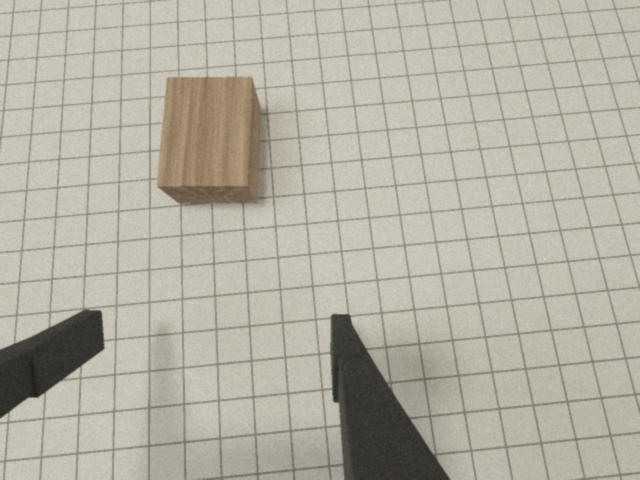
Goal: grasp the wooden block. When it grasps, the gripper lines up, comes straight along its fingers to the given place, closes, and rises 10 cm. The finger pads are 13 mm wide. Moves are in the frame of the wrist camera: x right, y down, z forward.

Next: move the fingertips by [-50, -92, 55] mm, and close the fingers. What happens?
A finger hits the wooden block on the way in.

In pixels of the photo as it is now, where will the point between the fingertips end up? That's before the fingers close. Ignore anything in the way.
[152, 130]

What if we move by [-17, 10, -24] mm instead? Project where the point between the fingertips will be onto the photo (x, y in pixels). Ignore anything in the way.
[138, 386]
